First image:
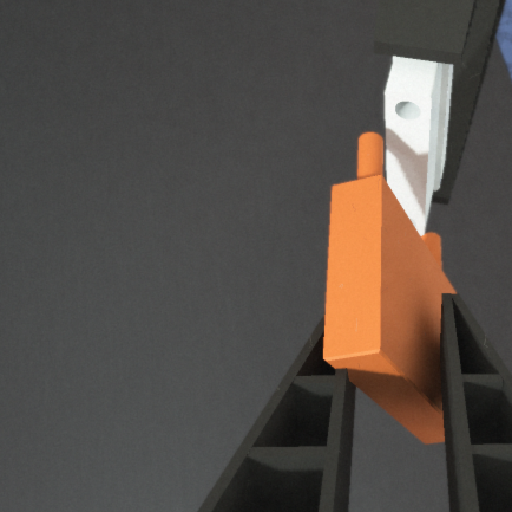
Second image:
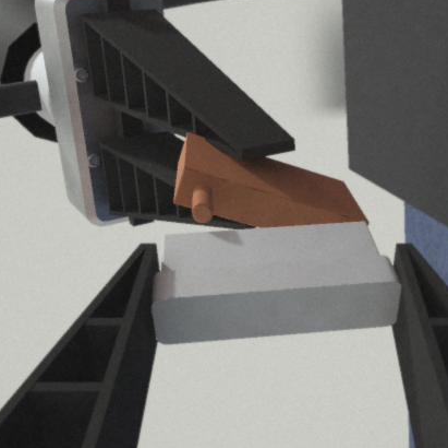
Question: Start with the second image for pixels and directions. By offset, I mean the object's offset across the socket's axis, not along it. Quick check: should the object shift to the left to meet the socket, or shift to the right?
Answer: It should shift to the left.
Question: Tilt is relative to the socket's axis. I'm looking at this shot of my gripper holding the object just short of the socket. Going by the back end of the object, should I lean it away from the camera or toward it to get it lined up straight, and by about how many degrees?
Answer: Toward the camera, 11°
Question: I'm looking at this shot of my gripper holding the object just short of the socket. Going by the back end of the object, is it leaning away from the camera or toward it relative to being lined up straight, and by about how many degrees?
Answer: Away from the camera, 11°
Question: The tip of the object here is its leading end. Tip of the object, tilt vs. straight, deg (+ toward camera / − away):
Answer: 11°
